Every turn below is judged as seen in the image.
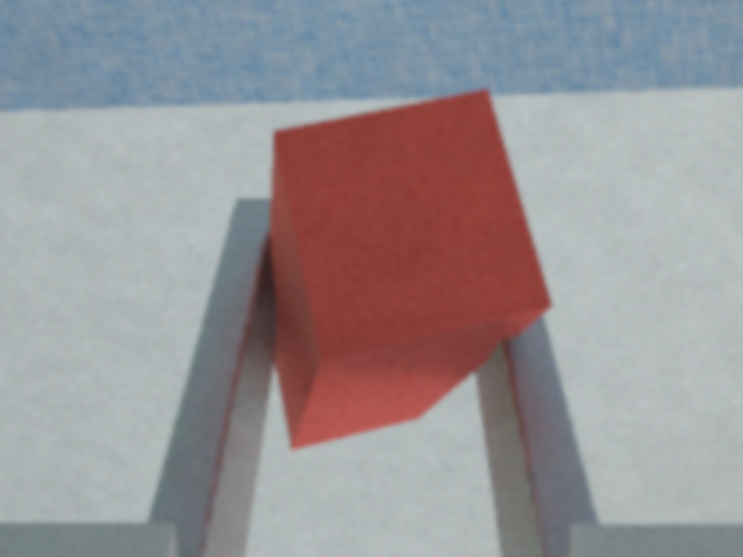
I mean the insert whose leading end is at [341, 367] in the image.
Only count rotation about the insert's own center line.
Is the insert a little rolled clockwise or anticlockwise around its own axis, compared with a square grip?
anticlockwise
